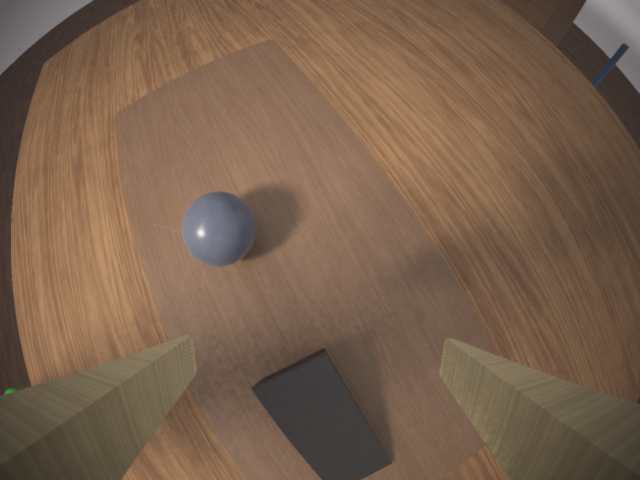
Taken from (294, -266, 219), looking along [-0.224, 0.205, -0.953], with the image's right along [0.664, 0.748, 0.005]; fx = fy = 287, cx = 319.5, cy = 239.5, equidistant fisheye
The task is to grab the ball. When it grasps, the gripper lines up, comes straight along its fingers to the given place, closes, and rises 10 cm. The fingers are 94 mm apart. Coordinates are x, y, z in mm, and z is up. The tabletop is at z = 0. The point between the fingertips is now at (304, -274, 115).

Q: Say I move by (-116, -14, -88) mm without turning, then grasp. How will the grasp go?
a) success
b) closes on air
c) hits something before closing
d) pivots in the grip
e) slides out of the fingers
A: a

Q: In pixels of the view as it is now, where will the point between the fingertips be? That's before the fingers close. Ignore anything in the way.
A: (202, 235)

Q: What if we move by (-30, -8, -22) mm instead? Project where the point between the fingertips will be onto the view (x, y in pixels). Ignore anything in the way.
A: (260, 318)

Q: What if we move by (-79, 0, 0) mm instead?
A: (194, 210)

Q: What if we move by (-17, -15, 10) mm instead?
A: (250, 355)

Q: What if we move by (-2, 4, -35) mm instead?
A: (322, 345)
